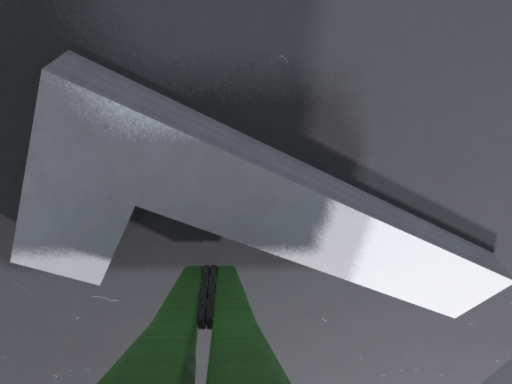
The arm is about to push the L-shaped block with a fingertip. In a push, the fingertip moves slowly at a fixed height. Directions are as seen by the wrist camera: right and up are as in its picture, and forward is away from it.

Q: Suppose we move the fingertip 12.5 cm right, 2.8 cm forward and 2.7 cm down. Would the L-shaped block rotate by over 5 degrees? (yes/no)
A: no

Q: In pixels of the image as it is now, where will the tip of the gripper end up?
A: (508, 317)
